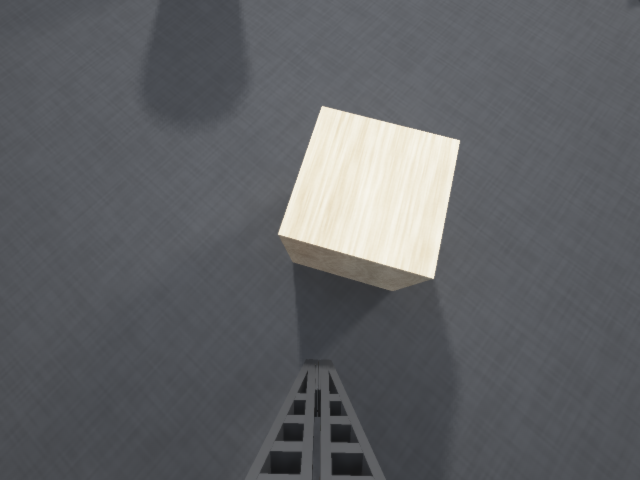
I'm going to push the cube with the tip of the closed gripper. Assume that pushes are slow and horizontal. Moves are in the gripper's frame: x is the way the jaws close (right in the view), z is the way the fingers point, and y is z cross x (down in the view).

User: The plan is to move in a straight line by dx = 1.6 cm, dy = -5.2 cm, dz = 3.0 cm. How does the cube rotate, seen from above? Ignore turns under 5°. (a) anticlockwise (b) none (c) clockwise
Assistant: b

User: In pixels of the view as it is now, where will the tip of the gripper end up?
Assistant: [351, 251]

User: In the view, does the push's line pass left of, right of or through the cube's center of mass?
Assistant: Through it

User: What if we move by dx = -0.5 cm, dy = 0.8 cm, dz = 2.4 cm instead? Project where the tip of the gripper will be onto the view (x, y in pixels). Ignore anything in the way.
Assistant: [309, 353]
